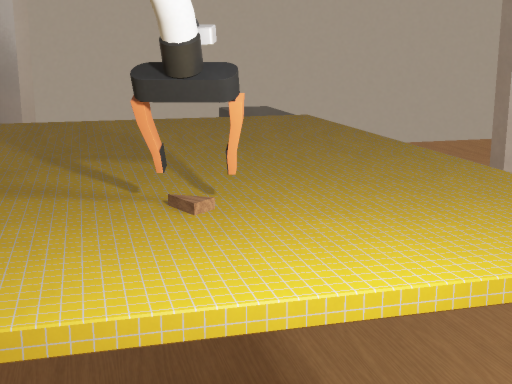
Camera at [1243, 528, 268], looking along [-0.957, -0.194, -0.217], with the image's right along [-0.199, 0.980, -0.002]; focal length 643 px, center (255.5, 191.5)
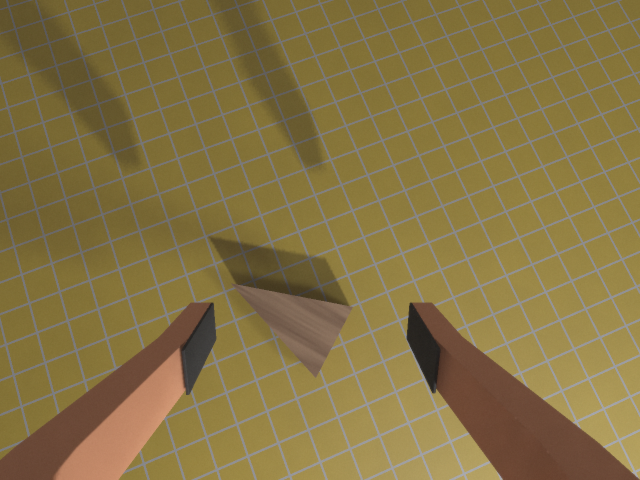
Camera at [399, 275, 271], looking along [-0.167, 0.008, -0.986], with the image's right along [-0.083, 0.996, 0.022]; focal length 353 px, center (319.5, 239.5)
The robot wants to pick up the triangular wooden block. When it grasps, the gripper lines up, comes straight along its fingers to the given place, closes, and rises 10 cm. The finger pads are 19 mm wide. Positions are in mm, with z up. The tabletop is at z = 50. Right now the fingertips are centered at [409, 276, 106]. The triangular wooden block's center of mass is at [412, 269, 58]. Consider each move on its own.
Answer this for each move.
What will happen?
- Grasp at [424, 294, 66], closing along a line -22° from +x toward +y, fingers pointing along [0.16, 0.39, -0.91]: It's held firmly, and lifts cleanly.
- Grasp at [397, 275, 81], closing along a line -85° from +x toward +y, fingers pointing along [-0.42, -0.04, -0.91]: The fingers miss it, and close on air.
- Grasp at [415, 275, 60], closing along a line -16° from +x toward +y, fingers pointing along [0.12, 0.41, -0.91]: It's held firmly, and lifts cleanly.
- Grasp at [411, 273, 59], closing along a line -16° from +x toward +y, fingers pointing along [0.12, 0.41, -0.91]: It's held firmly, and lifts cleanly.
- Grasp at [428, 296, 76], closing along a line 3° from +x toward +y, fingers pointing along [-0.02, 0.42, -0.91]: The fingers miss it, and close on air.
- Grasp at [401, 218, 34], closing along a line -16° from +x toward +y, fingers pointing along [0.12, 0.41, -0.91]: A finger hits the table on the way in.
